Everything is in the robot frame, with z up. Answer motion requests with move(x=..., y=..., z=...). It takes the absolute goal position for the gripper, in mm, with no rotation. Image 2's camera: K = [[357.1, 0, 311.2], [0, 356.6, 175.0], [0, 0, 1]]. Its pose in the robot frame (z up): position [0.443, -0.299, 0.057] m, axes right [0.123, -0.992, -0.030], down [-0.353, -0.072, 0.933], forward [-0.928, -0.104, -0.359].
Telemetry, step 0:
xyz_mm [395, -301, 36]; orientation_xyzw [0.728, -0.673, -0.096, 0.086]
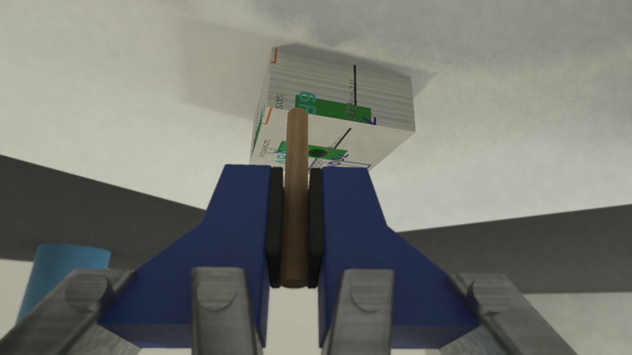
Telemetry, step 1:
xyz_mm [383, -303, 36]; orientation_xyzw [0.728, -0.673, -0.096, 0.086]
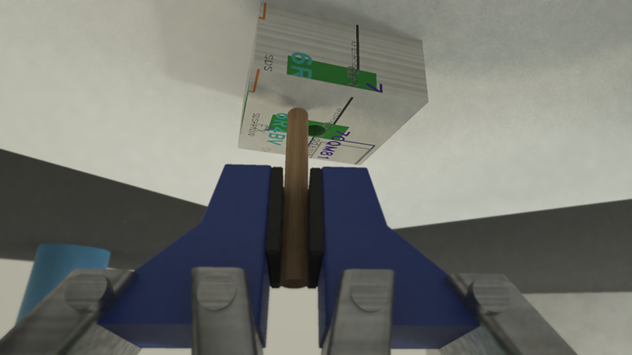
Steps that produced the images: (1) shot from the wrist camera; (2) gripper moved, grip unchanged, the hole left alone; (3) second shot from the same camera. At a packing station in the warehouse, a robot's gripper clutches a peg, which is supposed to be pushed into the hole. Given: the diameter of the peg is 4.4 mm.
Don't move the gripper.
move(x=383, y=-303, z=36)
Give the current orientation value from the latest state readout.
[0.728, -0.673, -0.096, 0.086]
